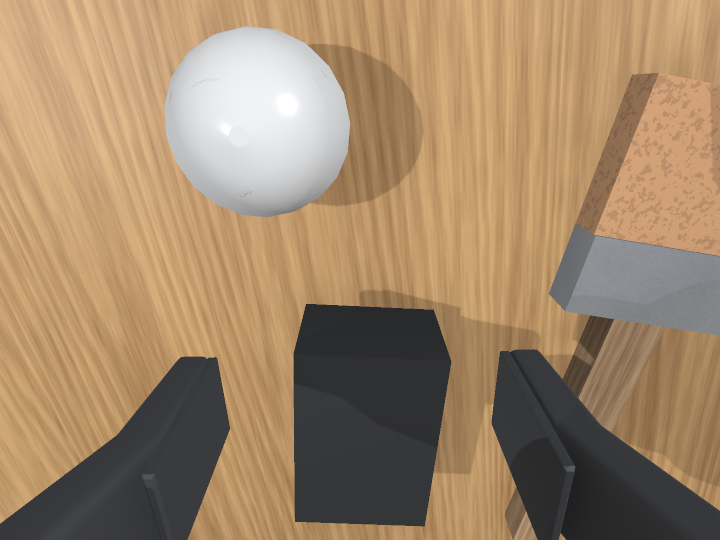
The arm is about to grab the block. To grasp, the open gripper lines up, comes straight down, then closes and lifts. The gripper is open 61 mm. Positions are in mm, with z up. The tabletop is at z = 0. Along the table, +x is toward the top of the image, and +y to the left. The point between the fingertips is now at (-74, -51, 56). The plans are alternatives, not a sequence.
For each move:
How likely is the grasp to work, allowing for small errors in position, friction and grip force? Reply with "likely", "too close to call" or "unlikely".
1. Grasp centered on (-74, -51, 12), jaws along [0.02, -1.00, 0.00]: too close to call
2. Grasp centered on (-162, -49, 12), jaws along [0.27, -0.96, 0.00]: unlikely
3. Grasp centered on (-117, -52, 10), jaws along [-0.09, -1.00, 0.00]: likely
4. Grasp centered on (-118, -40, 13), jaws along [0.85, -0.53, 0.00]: unlikely
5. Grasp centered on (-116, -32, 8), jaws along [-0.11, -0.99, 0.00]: unlikely
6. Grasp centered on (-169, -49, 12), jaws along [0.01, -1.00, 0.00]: unlikely
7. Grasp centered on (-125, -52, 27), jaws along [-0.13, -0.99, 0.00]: likely
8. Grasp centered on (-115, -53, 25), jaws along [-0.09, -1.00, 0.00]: likely
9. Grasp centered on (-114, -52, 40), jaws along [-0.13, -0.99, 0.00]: unlikely
